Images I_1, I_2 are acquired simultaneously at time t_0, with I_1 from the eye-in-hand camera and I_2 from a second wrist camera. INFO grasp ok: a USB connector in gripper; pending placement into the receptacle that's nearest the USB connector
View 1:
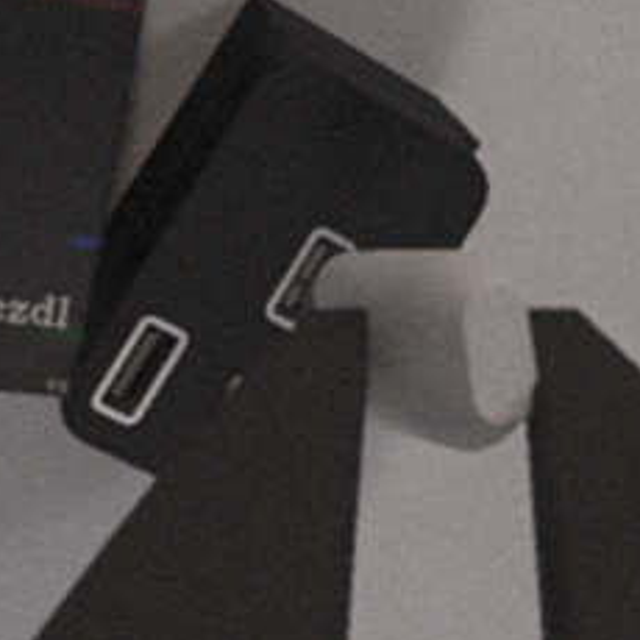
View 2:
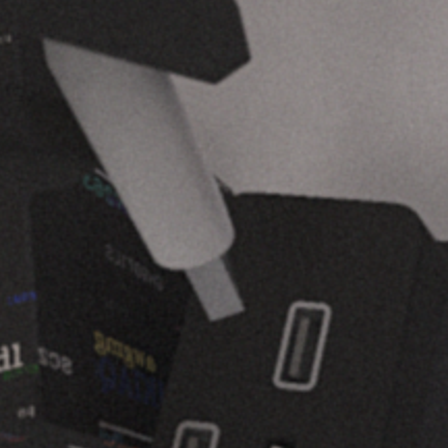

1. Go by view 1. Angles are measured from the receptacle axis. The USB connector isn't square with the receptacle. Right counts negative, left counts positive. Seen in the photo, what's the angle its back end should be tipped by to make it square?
19°

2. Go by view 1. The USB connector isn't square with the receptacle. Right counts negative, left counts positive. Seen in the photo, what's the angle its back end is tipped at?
-19°

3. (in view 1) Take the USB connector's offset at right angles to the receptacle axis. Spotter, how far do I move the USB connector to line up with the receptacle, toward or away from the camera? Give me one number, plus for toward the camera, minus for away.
-3.1 mm

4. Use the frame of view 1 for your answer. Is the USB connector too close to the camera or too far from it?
Too close

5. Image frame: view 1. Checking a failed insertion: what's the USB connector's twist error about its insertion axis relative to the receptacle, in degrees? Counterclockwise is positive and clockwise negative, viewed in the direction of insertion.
35°

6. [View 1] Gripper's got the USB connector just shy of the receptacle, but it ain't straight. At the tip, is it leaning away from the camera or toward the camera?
Away

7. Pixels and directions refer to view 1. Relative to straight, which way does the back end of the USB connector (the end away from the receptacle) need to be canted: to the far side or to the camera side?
Far side

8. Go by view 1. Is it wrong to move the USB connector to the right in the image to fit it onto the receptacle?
No

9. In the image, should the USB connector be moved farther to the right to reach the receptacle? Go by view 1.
Yes
